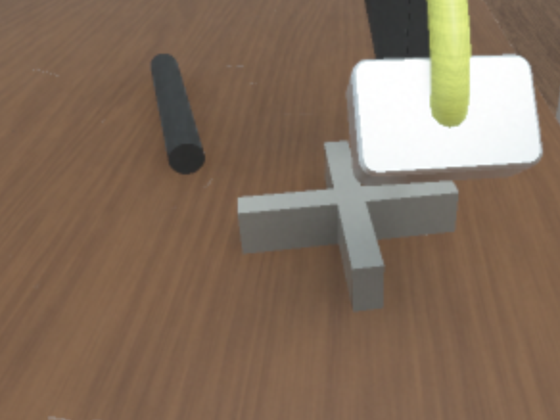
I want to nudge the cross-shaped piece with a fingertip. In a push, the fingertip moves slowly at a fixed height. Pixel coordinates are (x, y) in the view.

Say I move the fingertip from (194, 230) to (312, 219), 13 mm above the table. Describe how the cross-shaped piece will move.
It slides along with almost no turn.
